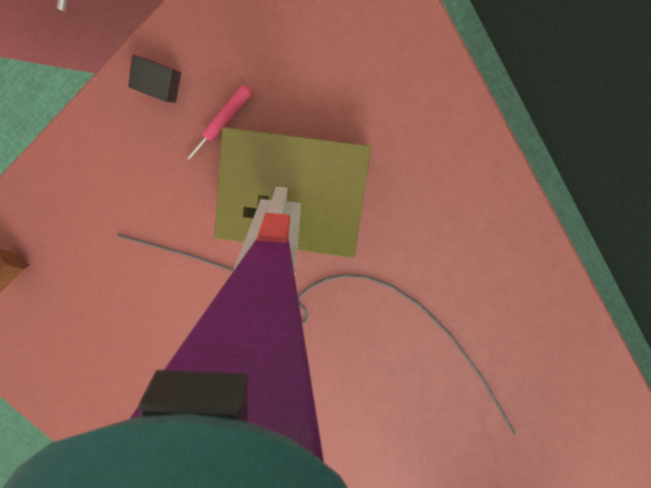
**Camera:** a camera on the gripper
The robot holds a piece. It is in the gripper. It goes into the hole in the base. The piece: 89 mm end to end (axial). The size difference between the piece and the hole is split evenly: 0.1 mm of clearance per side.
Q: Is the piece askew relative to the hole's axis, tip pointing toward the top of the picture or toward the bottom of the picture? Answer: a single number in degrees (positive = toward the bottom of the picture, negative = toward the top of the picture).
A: -19
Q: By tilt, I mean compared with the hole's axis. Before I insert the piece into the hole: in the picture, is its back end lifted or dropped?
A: Dropped
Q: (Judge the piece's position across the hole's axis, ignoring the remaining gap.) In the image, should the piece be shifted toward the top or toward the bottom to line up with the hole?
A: Toward the bottom
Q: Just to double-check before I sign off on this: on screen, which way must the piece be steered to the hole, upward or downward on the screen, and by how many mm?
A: Downward, 6.0 mm
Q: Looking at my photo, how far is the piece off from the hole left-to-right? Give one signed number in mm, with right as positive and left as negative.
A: +15.1 mm
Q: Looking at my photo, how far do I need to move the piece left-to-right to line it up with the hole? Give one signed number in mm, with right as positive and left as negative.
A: -15.1 mm
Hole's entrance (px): (261, 214)
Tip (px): (280, 206)
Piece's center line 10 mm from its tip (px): (279, 212)
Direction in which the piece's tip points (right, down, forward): [-0.04, -0.47, 0.88]
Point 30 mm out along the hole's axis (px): (248, 218)
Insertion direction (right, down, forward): [0.07, -0.16, 0.98]
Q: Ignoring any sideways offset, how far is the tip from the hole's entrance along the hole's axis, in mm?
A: Can't tell exactly from this far: about 0 to 16 mm. A closer look would help.
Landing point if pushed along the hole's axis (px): (283, 205)
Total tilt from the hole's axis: 20°
